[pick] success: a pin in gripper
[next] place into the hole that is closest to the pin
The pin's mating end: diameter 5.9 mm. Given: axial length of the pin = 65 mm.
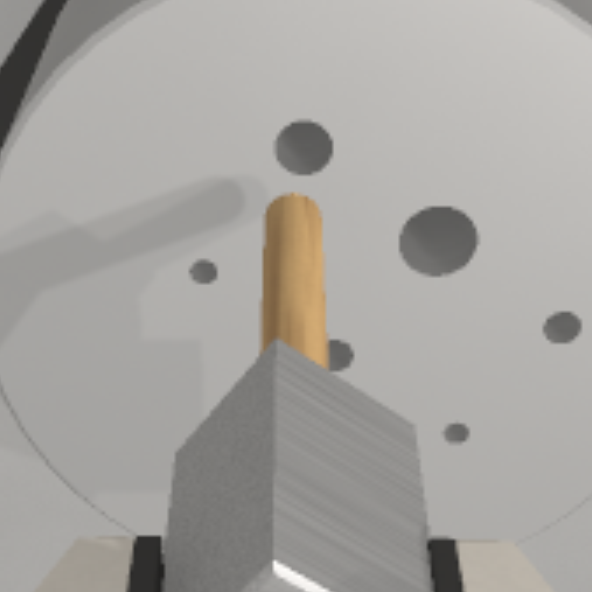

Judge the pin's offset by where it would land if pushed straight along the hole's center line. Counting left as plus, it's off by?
1 mm
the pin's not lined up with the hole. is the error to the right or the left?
to the left
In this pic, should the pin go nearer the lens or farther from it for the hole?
Nearer
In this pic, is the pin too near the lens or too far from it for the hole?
Too far
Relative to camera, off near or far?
Far
